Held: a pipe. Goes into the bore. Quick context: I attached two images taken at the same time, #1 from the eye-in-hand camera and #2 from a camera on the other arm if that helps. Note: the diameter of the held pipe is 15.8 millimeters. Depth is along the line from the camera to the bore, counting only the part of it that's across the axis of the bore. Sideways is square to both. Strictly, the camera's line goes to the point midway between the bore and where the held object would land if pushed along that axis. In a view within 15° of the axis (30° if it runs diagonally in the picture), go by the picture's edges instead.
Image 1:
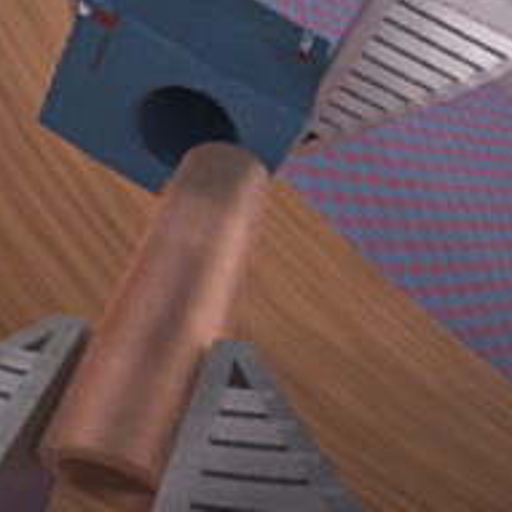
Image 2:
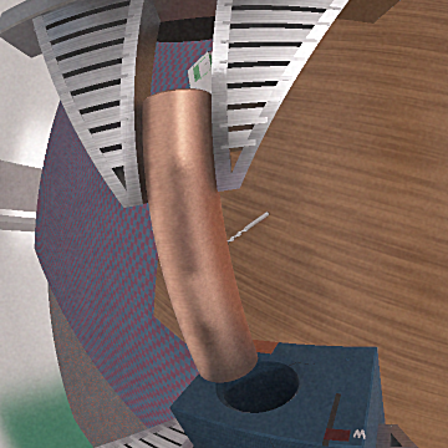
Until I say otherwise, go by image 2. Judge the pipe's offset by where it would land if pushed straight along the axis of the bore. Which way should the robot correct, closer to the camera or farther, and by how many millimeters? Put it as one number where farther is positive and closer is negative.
-8.6 mm
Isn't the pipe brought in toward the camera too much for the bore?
No
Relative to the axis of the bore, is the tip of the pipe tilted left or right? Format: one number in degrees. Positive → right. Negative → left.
+2
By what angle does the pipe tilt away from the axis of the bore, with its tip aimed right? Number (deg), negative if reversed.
+2
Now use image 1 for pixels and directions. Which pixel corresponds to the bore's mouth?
[183, 135]
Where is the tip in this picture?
[224, 180]
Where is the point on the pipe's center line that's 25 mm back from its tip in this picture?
[186, 279]
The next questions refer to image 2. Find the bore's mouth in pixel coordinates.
[258, 380]
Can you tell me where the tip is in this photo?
[227, 361]
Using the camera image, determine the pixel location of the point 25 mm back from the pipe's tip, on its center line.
[196, 264]
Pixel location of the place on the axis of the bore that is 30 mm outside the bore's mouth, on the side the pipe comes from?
[224, 251]
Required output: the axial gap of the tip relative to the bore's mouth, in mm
1.4
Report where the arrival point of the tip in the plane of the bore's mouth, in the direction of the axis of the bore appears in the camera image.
[229, 366]
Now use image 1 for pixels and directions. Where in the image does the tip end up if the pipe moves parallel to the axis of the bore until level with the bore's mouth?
[226, 175]
